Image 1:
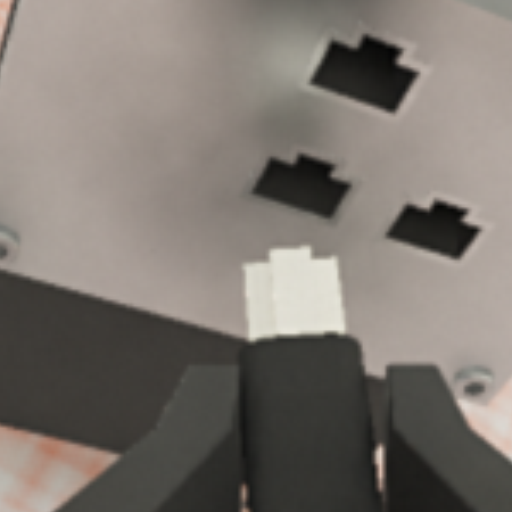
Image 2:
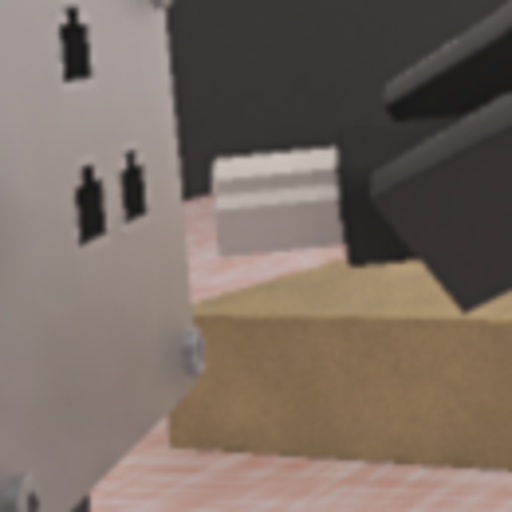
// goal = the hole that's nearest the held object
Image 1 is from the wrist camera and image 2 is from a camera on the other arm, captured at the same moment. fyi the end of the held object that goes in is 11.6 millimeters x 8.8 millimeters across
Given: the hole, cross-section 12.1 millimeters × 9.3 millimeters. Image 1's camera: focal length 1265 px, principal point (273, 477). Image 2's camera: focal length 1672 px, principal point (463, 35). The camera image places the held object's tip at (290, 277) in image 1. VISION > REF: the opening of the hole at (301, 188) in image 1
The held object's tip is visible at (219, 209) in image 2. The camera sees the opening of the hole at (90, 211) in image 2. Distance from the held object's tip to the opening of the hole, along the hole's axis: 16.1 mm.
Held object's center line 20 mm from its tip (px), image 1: (302, 401)
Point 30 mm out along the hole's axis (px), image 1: (300, 356)
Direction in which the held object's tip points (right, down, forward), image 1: [-0.07, -0.83, 0.55]
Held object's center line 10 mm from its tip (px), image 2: (301, 201)
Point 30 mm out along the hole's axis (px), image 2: (332, 190)
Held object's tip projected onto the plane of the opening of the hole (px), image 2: (89, 220)
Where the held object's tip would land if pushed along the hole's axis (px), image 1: (291, 192)
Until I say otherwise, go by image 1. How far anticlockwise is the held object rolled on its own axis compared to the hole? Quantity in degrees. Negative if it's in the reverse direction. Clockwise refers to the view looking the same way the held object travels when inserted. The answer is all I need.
24
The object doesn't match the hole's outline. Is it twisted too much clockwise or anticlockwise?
anticlockwise
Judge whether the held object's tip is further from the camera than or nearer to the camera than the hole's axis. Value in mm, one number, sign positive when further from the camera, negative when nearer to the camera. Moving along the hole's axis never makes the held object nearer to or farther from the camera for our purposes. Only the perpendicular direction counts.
0.6
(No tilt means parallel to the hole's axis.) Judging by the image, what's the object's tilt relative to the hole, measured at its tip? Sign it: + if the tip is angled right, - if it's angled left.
-5°
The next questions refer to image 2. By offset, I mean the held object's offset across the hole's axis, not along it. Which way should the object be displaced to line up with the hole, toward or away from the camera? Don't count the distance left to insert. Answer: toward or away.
away
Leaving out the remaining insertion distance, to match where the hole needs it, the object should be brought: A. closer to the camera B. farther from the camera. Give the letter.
B
